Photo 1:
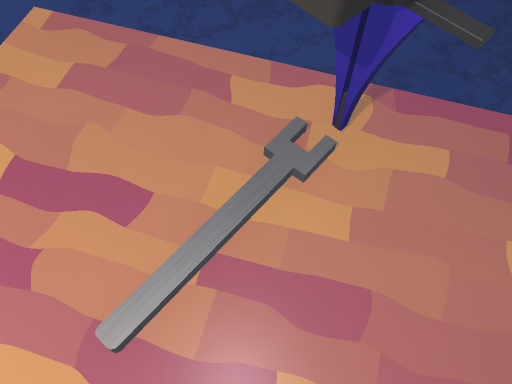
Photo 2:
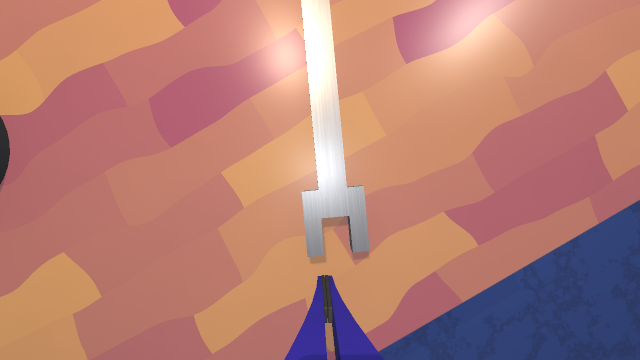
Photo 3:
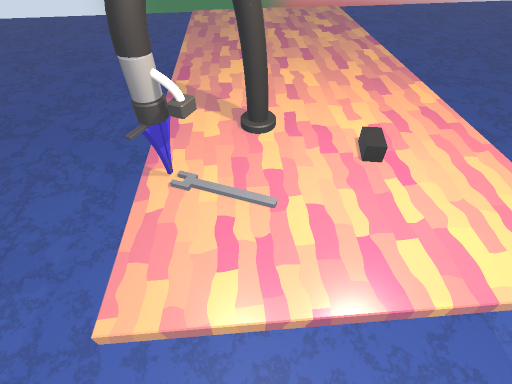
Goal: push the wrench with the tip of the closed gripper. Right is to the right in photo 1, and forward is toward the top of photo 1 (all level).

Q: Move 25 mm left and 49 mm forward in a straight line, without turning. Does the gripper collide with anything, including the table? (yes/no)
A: no
